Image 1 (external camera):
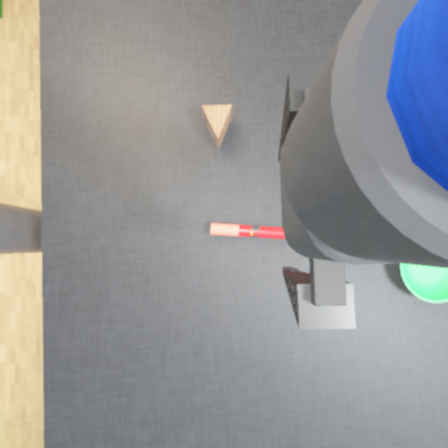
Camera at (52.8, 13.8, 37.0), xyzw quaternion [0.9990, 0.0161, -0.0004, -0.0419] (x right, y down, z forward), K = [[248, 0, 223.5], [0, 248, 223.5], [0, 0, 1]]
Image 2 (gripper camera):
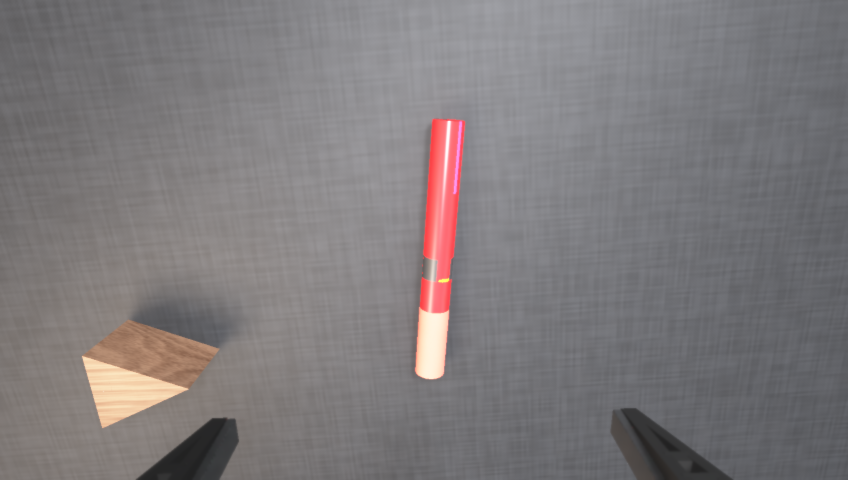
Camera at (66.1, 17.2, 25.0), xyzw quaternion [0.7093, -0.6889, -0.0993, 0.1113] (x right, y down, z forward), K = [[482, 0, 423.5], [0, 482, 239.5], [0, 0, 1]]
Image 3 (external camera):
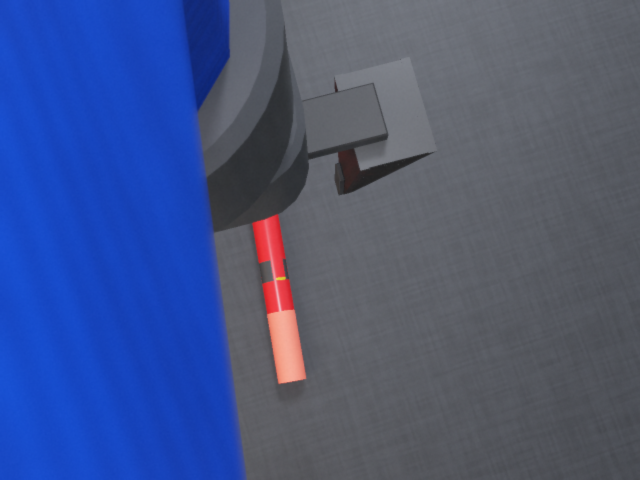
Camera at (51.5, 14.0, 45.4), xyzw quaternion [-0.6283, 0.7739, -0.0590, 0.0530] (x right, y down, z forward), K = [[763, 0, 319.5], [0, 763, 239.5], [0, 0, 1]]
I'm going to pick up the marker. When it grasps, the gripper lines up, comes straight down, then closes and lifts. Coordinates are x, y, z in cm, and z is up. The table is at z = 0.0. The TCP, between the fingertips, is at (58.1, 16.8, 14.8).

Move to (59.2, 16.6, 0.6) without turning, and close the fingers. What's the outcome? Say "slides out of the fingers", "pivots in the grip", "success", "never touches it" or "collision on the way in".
success

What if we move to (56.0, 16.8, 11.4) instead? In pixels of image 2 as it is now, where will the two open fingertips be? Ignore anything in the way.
(279, 414) and (562, 408)

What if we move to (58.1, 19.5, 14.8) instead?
(129, 427) and (504, 418)
